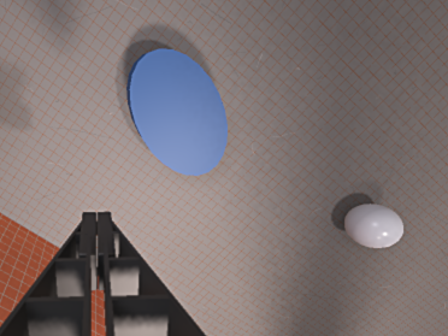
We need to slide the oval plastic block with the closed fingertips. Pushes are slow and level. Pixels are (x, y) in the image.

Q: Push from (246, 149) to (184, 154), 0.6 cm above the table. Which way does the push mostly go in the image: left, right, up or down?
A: left

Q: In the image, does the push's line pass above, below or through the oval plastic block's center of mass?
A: Below it

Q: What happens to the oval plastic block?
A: It slides, and turns clockwise by about 25° (seen from above).
